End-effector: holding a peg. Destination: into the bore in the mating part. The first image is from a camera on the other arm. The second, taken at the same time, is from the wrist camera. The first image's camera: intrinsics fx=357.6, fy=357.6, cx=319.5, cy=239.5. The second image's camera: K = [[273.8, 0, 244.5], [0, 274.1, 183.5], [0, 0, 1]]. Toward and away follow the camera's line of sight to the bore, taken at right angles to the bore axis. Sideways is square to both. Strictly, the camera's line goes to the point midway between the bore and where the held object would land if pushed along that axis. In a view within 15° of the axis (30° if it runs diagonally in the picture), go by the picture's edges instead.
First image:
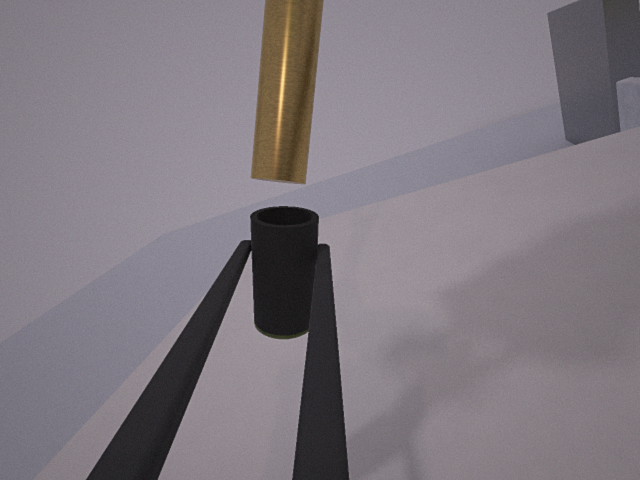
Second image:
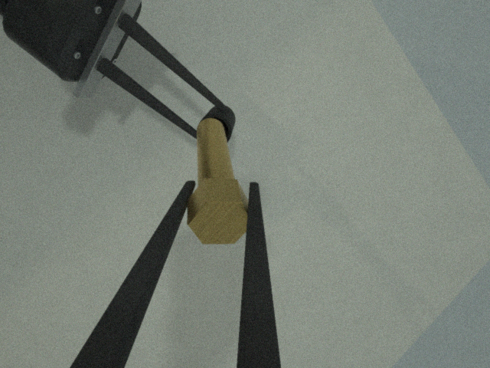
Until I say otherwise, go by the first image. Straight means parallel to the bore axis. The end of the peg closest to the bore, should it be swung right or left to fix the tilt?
It should be swung right.

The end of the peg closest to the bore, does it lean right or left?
It leans left.

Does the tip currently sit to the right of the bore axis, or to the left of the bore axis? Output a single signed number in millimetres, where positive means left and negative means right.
2.3

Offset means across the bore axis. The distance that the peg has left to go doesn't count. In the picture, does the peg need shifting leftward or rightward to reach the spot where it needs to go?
It needs shifting rightward.

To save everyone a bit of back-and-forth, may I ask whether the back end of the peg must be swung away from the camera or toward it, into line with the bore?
Toward

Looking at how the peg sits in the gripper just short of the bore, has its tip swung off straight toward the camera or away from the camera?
Its tip has swung 15° toward the camera.

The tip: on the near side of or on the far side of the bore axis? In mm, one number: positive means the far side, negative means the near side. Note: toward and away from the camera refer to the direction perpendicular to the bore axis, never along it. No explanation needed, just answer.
-2.3

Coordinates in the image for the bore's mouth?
(284, 215)

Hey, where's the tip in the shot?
(278, 181)

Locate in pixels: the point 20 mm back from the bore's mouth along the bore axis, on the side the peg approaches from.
(284, 162)

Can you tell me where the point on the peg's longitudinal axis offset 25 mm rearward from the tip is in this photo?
(284, 108)

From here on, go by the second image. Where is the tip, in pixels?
(210, 131)

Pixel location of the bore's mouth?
(214, 131)

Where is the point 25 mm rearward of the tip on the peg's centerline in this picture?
(212, 148)

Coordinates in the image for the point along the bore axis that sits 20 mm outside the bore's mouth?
(210, 138)

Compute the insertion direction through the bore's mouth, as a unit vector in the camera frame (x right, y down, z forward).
[0.03, -0.41, 0.91]

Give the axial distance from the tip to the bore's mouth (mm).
13.6

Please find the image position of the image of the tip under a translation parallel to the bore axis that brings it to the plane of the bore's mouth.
(213, 127)

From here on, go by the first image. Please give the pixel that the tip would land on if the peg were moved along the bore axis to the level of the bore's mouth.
(278, 217)

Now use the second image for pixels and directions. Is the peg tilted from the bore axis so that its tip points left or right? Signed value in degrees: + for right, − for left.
-15
